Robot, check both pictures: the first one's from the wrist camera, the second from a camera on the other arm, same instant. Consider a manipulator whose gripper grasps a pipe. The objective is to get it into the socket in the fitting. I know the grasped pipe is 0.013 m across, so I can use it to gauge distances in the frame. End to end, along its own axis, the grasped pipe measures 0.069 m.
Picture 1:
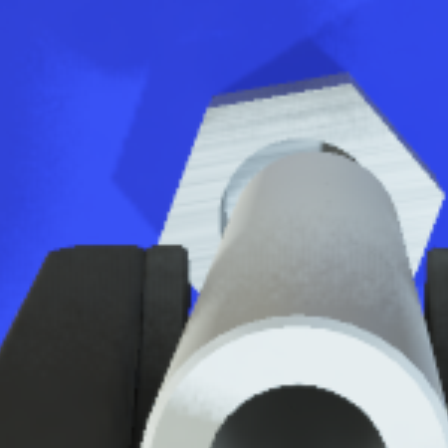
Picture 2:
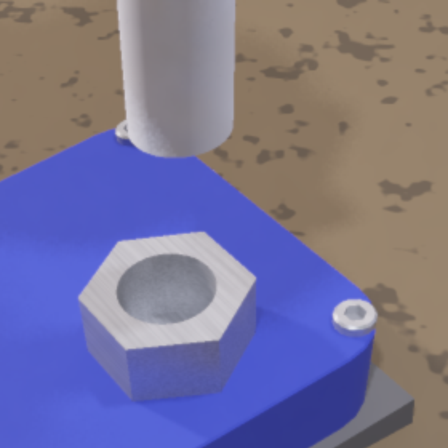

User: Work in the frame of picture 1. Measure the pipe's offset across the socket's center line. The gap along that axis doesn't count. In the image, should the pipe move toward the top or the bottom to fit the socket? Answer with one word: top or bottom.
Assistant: bottom

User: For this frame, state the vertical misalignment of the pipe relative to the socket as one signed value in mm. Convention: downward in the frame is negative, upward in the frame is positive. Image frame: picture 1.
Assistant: +3.2 mm

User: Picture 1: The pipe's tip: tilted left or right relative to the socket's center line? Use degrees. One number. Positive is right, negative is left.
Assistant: 1

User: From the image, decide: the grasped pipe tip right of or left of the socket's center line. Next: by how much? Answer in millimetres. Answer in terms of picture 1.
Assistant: right, 1.2 mm

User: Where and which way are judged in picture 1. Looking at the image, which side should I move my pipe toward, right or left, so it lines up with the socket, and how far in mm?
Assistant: Left, 1.2 mm

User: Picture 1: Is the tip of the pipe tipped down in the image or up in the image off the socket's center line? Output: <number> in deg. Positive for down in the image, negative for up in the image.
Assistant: 2

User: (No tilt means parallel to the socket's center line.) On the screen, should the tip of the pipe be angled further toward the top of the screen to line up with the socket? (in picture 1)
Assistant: Yes
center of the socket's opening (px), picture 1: [300, 219]
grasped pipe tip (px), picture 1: [315, 236]
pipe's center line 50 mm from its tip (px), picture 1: [305, 377]
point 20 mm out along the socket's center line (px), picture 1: [299, 260]
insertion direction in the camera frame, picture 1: [0.04, -0.07, 1.00]
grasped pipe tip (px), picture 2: [180, 126]
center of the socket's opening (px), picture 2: [166, 287]
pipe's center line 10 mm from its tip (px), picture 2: [177, 51]
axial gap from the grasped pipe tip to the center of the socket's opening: 27.2 mm
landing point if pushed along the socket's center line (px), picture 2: [189, 285]
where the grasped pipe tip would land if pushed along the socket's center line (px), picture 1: [314, 184]
